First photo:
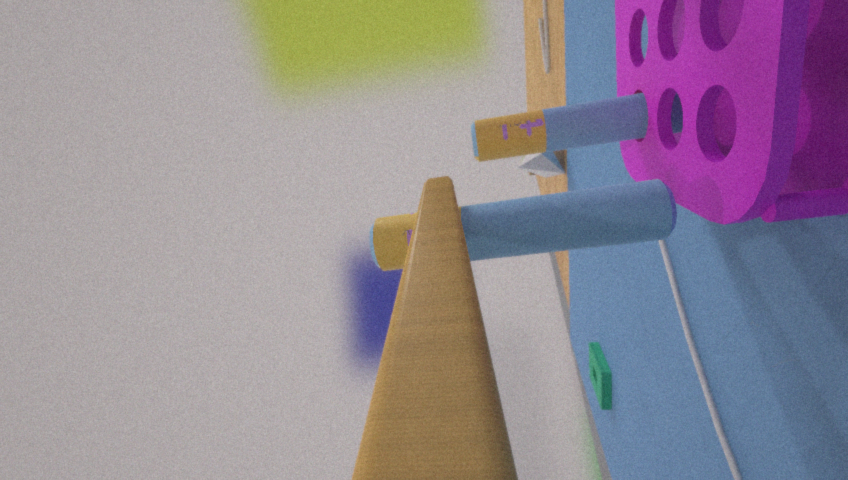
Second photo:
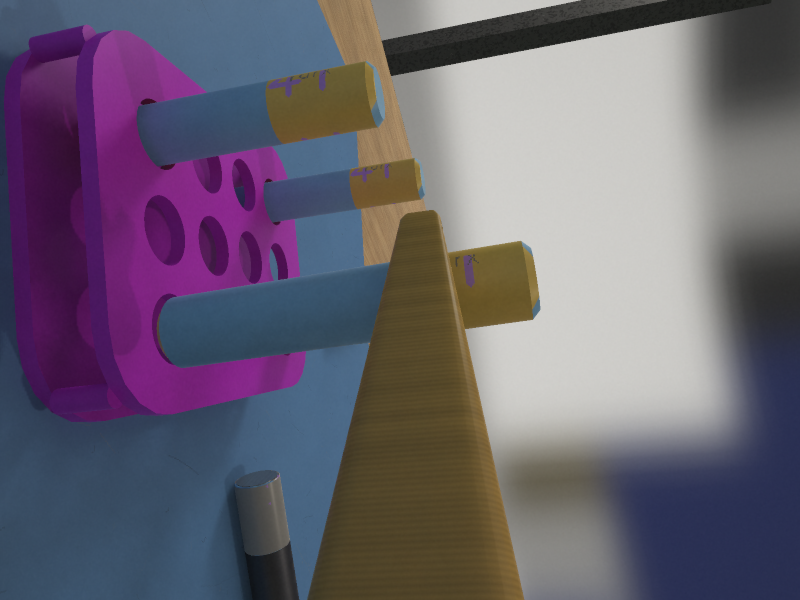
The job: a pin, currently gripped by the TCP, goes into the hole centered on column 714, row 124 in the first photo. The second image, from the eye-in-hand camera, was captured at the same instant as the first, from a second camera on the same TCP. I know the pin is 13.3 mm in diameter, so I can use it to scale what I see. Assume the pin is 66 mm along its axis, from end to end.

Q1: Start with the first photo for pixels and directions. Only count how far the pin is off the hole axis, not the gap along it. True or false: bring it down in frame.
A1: False

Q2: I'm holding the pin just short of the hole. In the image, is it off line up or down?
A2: down

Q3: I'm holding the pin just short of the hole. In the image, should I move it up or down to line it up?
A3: up

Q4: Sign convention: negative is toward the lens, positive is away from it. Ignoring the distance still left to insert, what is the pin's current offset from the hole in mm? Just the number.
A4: 1.4

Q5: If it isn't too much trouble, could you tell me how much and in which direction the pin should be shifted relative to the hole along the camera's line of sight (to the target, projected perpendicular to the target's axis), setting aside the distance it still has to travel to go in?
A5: 1.4 mm toward the camera
